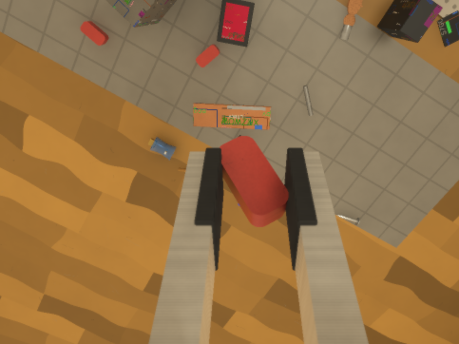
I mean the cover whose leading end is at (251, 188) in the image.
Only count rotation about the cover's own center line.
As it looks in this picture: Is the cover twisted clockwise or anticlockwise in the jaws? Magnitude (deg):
Anticlockwise, 29°

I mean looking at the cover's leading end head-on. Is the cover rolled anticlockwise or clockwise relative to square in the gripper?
Clockwise

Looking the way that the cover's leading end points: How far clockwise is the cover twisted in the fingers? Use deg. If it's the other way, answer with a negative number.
-29
